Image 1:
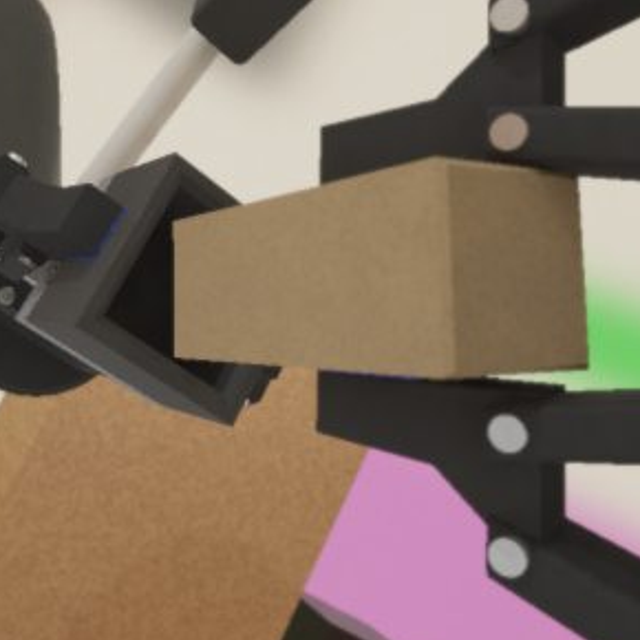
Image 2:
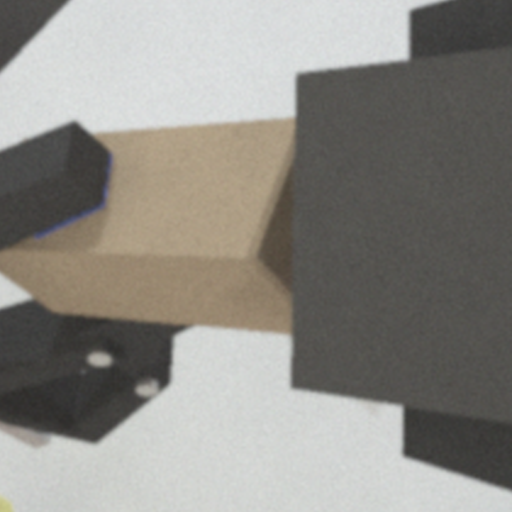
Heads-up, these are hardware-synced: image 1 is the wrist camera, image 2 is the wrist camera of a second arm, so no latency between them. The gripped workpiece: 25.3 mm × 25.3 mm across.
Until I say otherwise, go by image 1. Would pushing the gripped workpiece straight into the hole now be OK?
No. Twist the gripped workpiece 31 degrees clockwise, as seen from its tail end. Then slide it straight in.

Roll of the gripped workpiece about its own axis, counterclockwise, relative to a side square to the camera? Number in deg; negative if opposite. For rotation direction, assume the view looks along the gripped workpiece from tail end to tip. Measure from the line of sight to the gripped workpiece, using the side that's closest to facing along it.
-4

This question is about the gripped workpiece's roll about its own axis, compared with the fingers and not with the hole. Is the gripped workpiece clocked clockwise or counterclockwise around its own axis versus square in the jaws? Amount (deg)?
0 degrees
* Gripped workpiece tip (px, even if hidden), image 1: (229, 289)
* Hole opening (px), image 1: (205, 290)
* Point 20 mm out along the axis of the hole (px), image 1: (256, 289)
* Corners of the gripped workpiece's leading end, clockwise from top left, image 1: (175, 226), (278, 232), (280, 349), (176, 352)
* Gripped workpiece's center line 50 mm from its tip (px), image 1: (416, 276)
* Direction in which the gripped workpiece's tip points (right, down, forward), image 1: [-0.47, 0.09, 0.88]
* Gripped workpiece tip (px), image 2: (317, 230)
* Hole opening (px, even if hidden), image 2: (373, 231)
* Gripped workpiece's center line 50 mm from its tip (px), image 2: (95, 227)
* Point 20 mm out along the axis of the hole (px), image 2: (269, 230)
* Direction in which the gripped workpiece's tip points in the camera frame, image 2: [0.82, 0.00, -0.58]
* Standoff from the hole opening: 10.3 mm
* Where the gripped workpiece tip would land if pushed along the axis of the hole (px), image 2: (373, 231)
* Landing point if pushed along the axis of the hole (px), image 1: (204, 290)

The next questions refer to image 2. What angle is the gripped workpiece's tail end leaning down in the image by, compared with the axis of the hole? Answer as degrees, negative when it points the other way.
0

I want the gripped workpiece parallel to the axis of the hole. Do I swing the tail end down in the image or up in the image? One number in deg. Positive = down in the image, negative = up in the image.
0
